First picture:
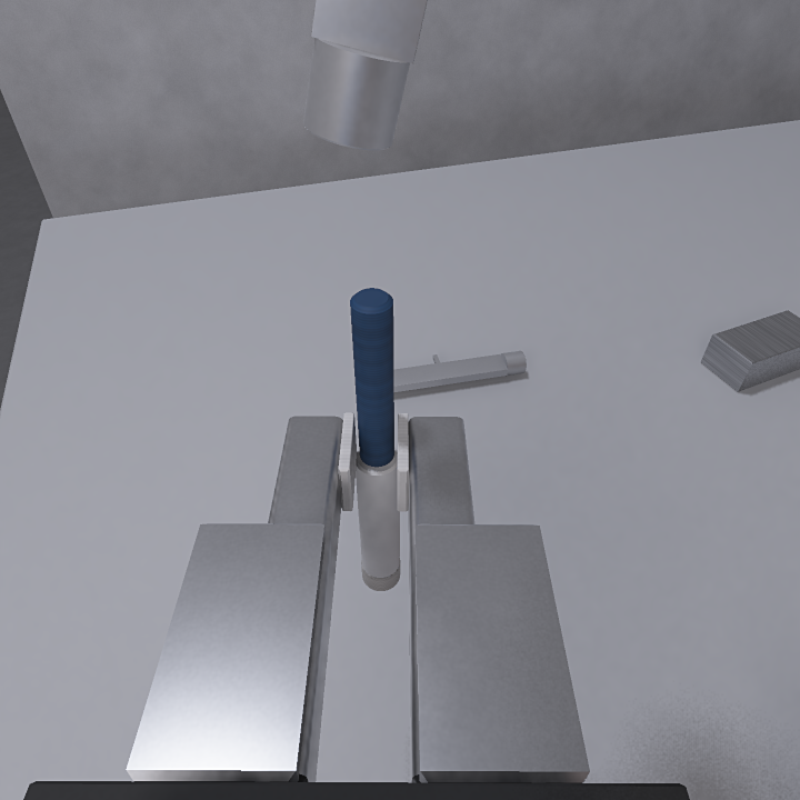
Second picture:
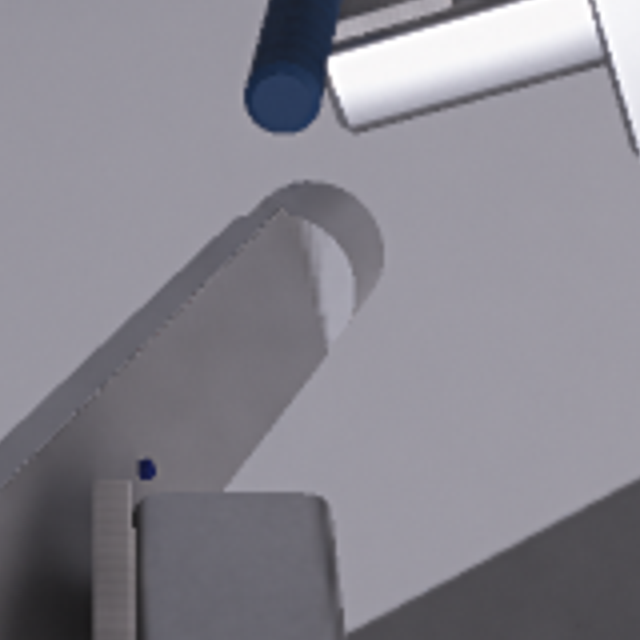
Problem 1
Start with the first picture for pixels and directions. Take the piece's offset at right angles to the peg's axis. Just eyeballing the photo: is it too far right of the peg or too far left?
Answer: It's too far left.
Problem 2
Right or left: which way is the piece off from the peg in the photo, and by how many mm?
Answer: Left, 2.7 mm
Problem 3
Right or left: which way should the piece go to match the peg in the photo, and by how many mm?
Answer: Right, 2.7 mm
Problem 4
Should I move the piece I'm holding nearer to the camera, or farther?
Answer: I should move it farther.
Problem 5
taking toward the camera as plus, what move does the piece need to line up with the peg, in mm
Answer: -5.4 mm
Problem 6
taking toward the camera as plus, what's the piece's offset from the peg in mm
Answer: +5.4 mm
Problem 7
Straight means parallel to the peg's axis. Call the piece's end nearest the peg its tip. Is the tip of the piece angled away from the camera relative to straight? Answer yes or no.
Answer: no
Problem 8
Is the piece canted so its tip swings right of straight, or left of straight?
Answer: Left
